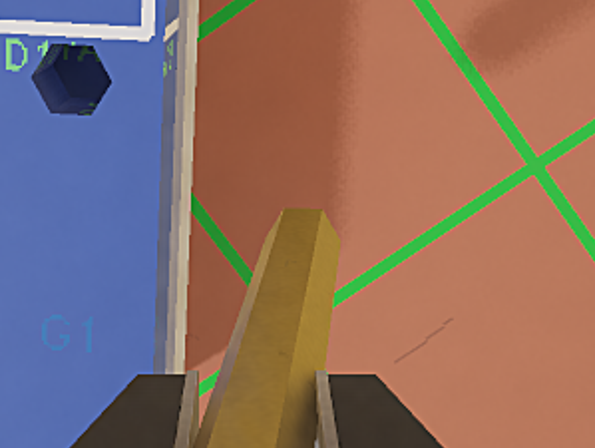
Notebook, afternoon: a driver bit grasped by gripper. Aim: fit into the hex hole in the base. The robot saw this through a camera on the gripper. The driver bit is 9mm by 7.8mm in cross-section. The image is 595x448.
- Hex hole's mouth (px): (71, 79)
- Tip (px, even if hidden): (303, 237)
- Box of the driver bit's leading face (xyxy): [273, 210, 333, 264]
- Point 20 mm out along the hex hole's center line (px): (26, 111)
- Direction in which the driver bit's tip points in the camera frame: [0.13, -0.19, 0.97]
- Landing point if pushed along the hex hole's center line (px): (303, 233)
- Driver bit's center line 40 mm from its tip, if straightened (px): (311, 400)
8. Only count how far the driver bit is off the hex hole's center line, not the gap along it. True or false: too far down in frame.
True
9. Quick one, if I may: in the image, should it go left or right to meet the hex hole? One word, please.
left
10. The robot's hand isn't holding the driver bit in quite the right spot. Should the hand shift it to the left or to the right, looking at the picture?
It should shift it to the left.
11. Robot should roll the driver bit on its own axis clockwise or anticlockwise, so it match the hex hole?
clockwise
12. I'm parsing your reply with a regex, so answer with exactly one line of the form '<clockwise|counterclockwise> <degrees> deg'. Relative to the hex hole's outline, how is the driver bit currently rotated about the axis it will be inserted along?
counterclockwise 3 deg
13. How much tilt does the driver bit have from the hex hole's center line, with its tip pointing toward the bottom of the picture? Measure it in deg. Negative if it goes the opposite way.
-1
